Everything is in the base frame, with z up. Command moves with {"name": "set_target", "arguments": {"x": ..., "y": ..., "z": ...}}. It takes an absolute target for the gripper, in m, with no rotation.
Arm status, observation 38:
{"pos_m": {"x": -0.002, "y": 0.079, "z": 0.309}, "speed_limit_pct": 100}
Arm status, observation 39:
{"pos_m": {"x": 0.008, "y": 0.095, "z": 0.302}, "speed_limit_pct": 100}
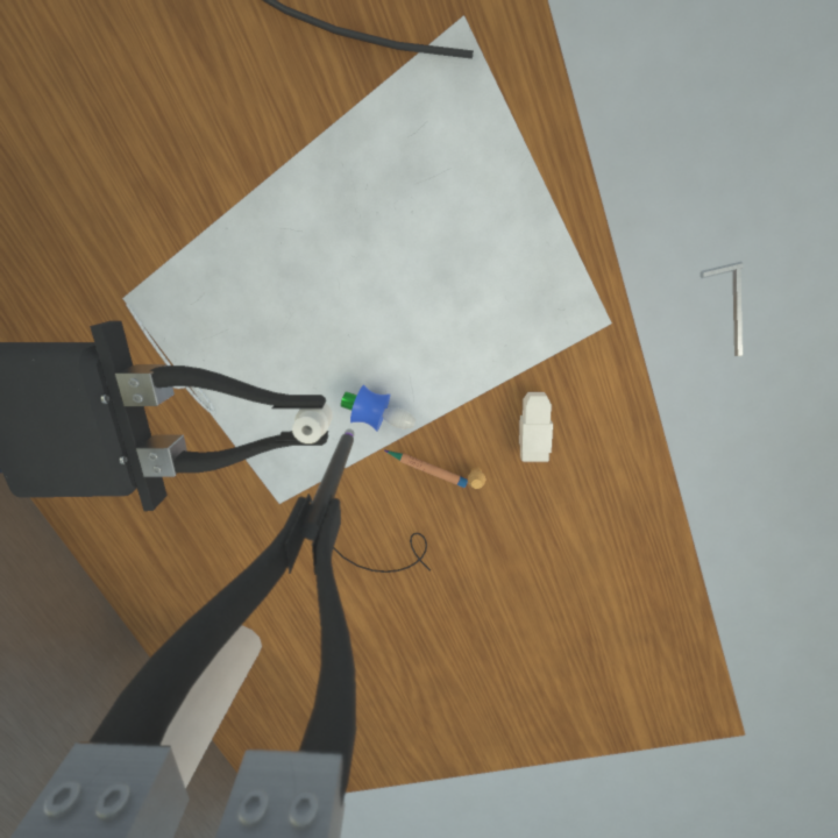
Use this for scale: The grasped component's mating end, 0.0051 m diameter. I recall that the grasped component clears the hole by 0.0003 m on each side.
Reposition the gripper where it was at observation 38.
{"name": "set_target", "arguments": {"x": -0.002, "y": 0.079, "z": 0.309}}
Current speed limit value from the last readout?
100%
